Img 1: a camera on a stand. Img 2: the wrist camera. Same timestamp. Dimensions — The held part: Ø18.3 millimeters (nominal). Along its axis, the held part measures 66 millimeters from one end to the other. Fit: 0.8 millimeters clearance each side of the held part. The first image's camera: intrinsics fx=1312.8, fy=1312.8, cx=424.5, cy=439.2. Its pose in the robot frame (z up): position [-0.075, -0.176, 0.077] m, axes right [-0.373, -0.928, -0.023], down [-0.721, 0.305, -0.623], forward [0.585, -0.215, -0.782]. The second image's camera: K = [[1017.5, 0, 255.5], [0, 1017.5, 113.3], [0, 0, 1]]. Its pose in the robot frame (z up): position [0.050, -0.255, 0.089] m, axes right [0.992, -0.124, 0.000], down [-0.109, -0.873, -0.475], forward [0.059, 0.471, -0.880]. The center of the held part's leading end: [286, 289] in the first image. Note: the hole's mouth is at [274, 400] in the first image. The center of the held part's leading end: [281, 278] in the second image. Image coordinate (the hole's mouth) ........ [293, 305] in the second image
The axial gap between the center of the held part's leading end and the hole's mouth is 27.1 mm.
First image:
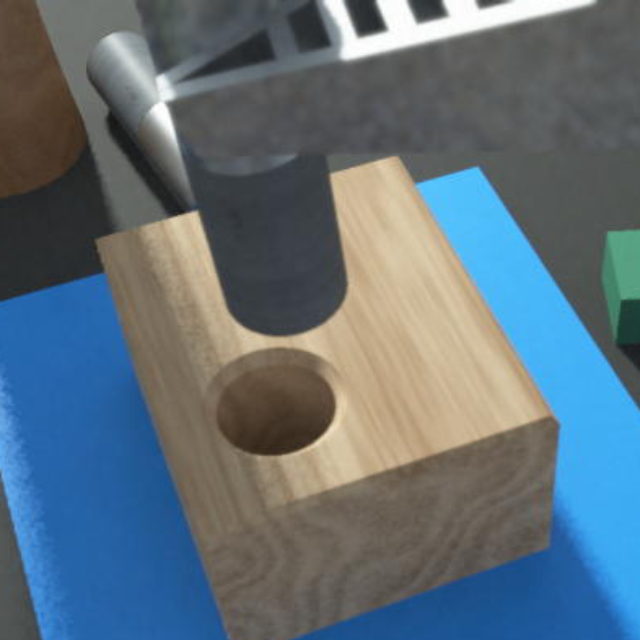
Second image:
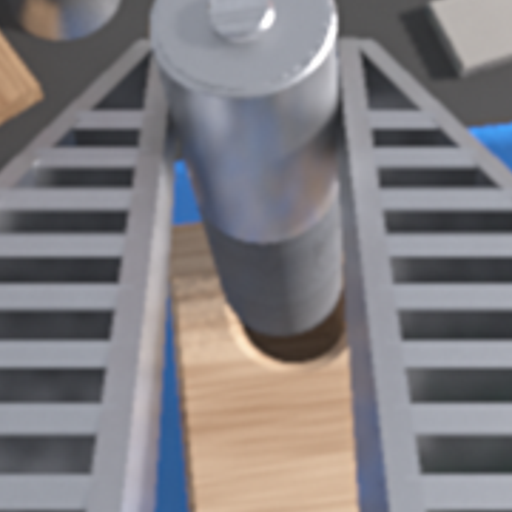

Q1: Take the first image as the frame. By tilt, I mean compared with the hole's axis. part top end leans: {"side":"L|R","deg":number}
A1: {"side":"L","deg":3}
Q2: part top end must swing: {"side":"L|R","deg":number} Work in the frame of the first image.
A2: {"side":"R","deg":3}
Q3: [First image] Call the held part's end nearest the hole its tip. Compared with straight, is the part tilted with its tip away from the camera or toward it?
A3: It's tilted with its tip away from the camera.
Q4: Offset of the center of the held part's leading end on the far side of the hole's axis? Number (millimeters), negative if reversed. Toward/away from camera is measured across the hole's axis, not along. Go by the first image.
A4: -2.5
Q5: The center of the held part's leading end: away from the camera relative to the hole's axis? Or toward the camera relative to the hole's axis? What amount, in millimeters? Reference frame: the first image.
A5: toward, 2.5 mm
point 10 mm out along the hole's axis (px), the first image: [267, 359]
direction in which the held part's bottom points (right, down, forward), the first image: [0.06, 0.54, 0.84]
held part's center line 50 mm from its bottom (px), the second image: [253, 100]
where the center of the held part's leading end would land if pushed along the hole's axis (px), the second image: [277, 329]
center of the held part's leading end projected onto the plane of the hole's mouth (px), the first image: [304, 408]
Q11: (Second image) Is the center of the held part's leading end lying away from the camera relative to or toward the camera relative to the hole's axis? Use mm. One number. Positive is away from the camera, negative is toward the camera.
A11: -4.6
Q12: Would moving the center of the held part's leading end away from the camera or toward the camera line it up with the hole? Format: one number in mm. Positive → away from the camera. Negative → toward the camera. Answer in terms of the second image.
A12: 4.6
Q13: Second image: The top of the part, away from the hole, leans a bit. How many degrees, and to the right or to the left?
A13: 5° to the left
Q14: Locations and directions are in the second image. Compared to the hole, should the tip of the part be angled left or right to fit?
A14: Left.
